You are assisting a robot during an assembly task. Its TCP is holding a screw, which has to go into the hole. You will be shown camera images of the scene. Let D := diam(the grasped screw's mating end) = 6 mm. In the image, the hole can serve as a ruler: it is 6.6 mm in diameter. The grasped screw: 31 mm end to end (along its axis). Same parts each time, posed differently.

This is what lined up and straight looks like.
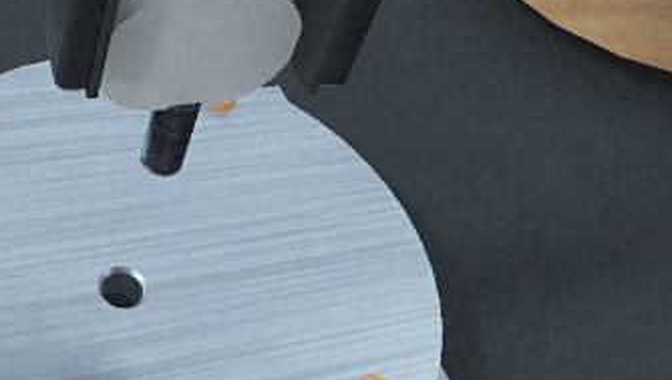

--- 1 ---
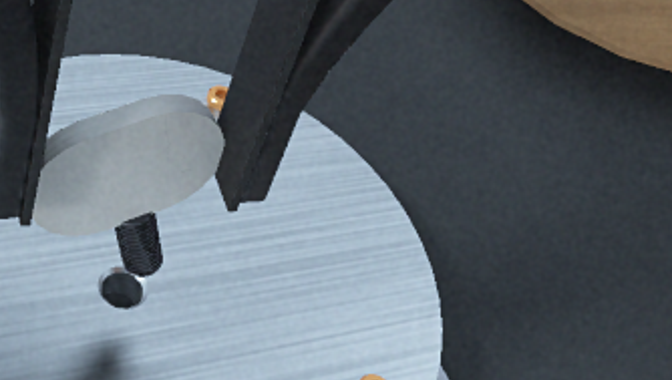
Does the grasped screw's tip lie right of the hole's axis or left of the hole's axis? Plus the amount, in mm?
right, 1.6 mm
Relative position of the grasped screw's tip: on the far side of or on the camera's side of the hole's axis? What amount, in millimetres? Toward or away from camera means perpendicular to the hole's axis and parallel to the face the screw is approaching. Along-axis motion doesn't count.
camera's side, 3.6 mm
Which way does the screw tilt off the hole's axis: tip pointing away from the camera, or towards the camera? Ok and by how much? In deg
away, 7.3 degrees
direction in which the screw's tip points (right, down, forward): [0.11, 0.69, 0.71]

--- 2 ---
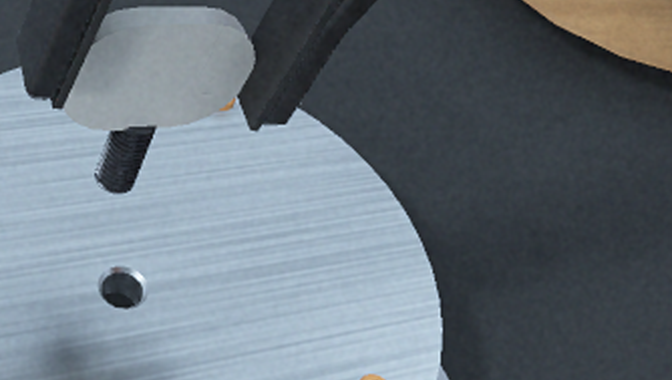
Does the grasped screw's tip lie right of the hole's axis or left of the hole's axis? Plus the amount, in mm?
left, 5.6 mm
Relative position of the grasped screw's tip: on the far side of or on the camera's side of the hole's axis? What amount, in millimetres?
far side, 2.1 mm
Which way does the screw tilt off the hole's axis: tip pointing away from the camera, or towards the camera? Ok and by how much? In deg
towards, 1.9 degrees
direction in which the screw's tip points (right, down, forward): [-0.26, 0.72, 0.64]

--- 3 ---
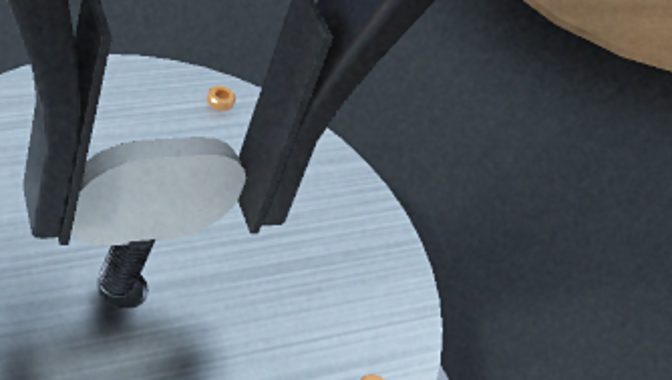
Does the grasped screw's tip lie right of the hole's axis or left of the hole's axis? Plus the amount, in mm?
left, 1.3 mm
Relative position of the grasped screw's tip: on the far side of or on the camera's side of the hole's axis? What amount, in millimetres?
far side, 0.1 mm
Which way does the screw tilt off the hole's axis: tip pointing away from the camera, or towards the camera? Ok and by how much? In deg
towards, 2.2 degrees
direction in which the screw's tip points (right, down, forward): [-0.27, 0.72, 0.63]
